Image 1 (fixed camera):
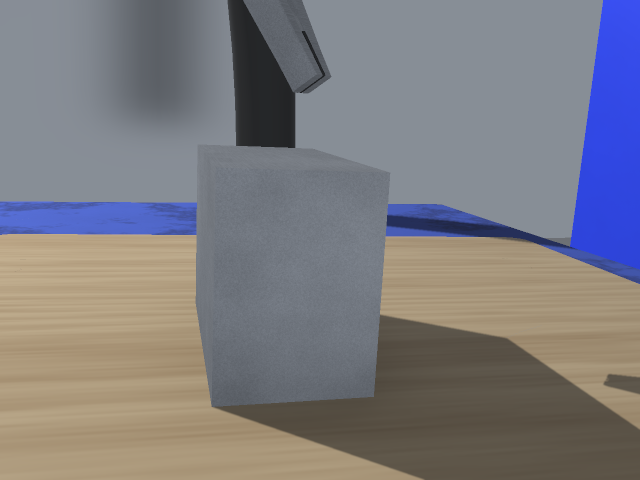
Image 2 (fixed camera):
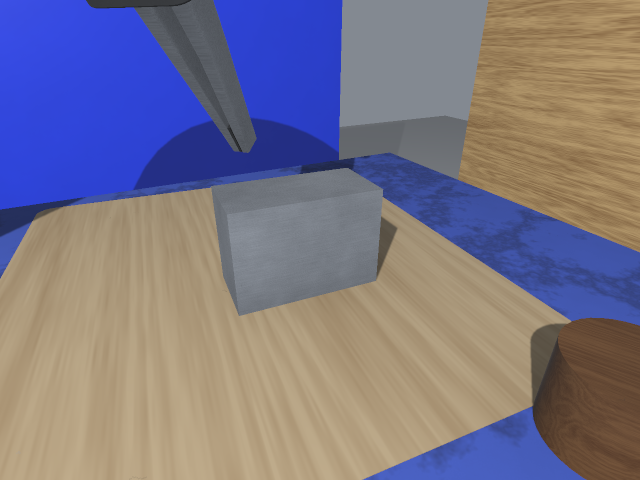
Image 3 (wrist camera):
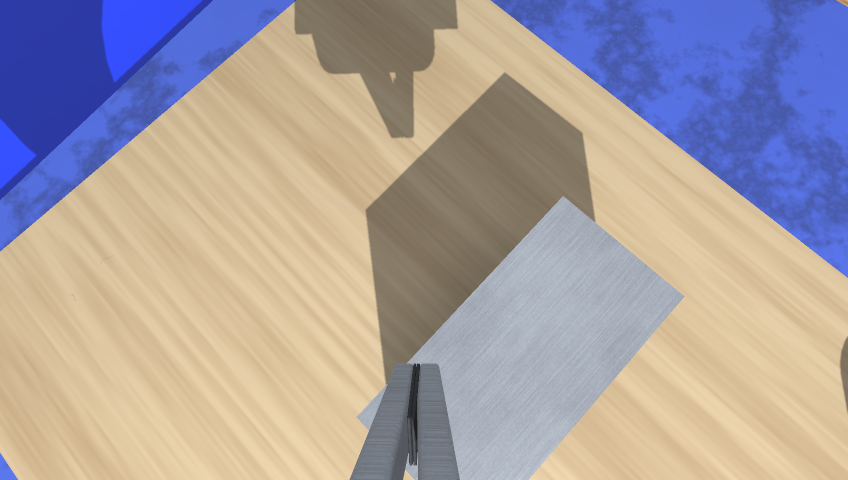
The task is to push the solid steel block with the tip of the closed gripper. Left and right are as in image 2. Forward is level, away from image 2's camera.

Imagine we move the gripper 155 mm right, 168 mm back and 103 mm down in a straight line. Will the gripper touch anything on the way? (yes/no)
no
